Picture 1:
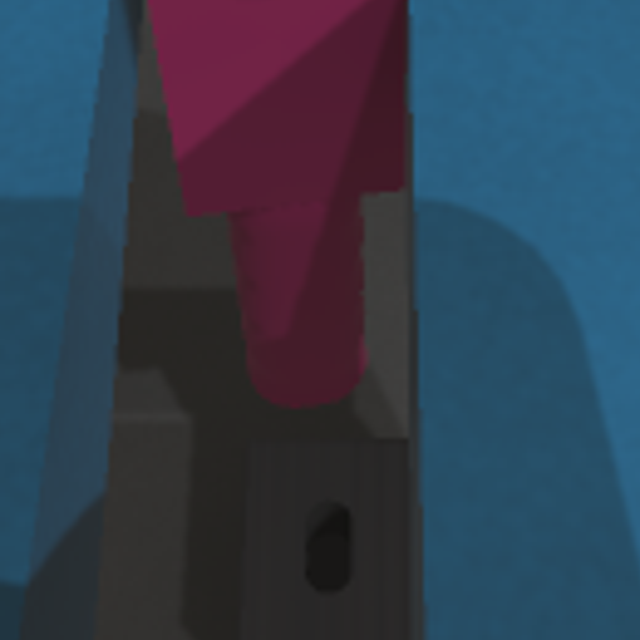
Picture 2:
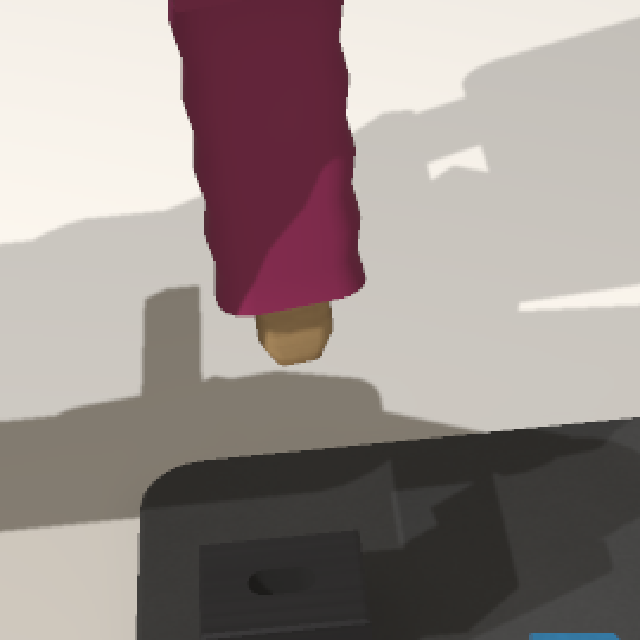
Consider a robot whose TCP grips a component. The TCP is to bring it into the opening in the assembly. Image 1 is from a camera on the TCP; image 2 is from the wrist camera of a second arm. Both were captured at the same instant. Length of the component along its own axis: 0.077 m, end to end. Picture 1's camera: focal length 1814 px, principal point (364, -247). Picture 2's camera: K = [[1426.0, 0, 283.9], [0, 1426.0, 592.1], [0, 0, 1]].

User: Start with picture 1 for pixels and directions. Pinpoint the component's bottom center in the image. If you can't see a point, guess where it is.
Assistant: (304, 353)
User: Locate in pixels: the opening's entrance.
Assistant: (328, 546)
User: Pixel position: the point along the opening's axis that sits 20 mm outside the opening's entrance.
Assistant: (325, 457)
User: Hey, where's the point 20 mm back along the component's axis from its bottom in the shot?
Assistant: (295, 234)
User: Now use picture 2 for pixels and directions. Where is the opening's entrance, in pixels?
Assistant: (281, 580)
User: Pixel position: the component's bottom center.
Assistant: (298, 356)
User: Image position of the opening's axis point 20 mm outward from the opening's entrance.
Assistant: (265, 442)
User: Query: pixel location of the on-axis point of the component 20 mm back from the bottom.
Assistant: (275, 172)
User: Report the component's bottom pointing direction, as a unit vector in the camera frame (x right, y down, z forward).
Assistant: [0.11, 0.71, 0.70]
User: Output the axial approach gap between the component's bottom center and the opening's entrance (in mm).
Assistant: 29.3
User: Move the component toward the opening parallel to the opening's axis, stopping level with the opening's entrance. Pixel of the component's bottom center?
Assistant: (318, 568)
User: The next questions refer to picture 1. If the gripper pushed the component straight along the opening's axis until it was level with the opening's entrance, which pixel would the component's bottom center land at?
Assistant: (312, 495)
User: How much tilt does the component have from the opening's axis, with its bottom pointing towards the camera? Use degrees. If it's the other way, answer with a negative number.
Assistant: -1
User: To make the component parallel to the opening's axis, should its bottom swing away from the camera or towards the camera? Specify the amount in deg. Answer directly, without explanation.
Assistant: 1° towards
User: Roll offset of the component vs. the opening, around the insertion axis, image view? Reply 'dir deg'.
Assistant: ccw 8
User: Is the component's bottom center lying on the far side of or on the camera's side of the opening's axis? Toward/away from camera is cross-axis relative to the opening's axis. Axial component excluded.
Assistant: Far side
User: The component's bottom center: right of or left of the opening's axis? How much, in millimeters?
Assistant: 1.1 mm left
